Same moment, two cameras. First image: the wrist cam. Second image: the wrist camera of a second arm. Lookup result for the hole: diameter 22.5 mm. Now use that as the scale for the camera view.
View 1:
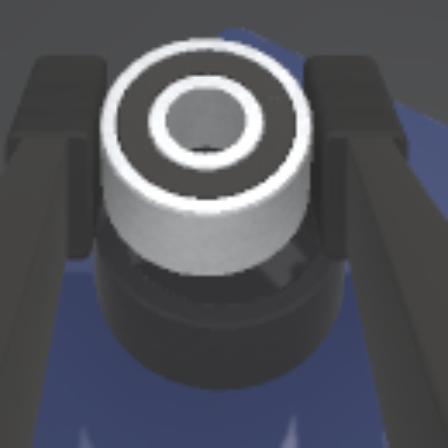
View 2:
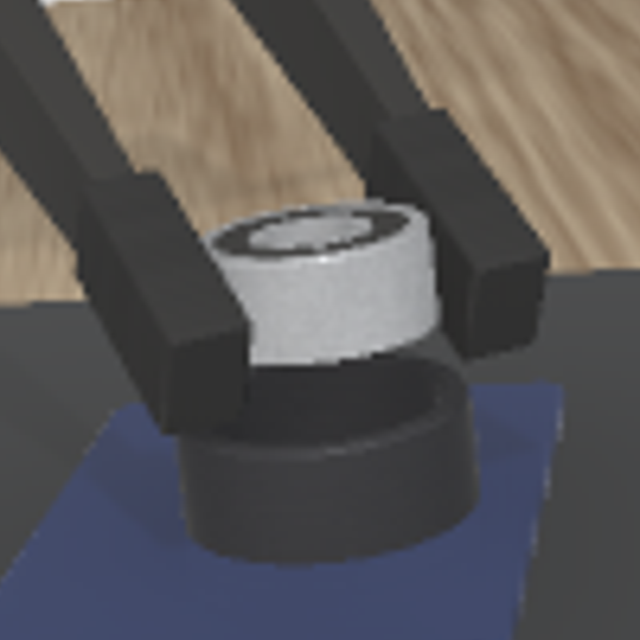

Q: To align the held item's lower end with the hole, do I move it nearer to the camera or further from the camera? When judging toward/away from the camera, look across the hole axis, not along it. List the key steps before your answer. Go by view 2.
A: View 2: leading end at (322, 329), hole at (321, 399)
View 1: leading end at (206, 180), hole at (220, 206)
Let g be the gap along the axis, d the offset away from view 2's camera, and s the offset to the right in view 2
s ≈ 0.8 mm
In view 2 it looks 6.4 mm out along the axis: 0.95 g + 0.32 d = 6.4
In view 1 it looks 2.5 mm out along the axis: 0.62 g - 0.74 d + 0.28 s = 2.5
Solving: g = 6.1 mm, d = 2.0 mm
Final answer: Nearer
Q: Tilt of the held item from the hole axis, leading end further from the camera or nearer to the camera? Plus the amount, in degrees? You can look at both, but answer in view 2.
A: 2° nearer
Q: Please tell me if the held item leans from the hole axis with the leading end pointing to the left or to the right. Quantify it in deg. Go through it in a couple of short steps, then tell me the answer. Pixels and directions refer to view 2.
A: Leading end at (322, 329)
10 mm back along its center line: (309, 225)
If it were straight, that would be at (311, 226)
The difference has a component of 1.1 px to the left
At about 10.82 px/mm, that's 1.1 / 10.82 = 0.1 mm
Its tail end leans asin(0.1 / 10) = 1° that way, so its leading end points to the right
Final answer: 1° right
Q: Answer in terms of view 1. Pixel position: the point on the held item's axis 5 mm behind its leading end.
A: (206, 148)
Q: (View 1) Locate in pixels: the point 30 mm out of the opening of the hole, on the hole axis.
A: (222, 0)
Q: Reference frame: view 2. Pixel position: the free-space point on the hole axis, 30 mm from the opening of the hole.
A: (286, 86)
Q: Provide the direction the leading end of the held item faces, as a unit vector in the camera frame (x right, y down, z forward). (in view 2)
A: [0.11, 0.98, 0.18]
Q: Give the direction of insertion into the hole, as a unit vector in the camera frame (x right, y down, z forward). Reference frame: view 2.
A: [0.10, 0.97, 0.21]
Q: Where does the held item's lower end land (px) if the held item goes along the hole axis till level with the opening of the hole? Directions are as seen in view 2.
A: (329, 391)
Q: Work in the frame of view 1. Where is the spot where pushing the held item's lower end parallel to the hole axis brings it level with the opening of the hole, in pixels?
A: (205, 219)
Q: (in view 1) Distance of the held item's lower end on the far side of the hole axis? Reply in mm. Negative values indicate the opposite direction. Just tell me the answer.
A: -1.6
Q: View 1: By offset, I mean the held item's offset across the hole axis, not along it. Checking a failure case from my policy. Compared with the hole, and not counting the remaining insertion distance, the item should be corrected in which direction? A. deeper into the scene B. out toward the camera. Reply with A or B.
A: A
